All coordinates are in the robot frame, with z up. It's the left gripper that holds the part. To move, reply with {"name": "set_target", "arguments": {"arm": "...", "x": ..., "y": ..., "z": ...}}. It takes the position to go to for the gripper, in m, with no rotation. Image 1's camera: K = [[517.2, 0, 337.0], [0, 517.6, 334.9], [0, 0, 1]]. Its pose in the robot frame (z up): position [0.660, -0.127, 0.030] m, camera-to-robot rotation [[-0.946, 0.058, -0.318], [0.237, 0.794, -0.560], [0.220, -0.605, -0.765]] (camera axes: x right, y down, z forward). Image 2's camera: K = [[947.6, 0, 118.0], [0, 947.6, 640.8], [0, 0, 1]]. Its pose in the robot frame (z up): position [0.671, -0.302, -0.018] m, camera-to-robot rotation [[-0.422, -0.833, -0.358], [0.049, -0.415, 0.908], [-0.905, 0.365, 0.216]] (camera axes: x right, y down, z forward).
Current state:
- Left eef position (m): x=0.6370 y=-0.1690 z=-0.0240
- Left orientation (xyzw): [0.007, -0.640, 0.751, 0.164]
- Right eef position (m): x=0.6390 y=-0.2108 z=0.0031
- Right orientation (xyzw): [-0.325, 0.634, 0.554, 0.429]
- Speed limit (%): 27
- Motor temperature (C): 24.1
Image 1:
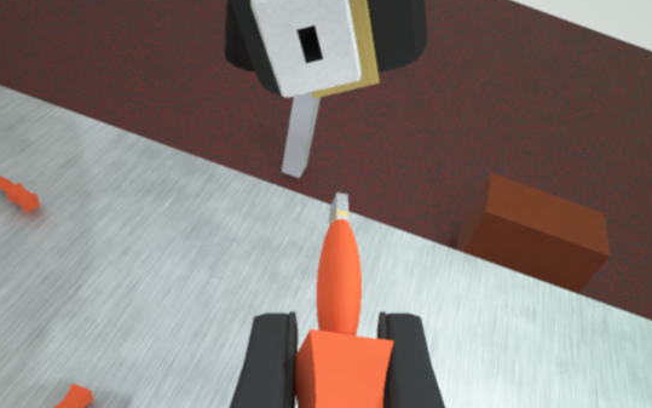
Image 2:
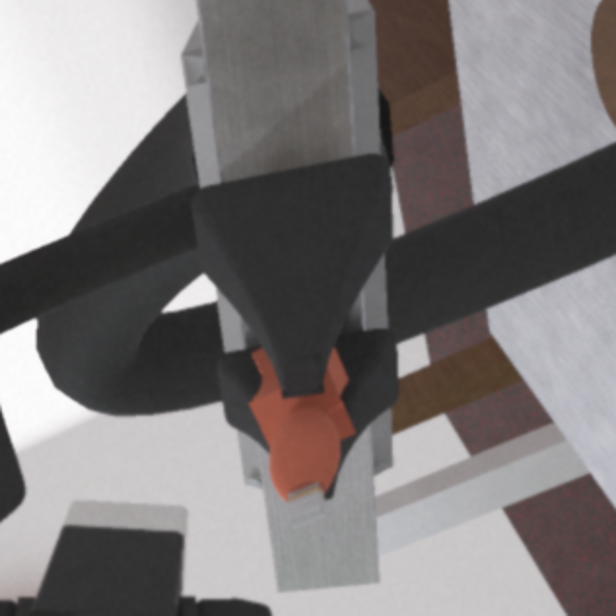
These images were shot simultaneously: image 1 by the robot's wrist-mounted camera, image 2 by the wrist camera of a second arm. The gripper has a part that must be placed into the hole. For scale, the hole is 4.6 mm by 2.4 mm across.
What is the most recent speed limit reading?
27%
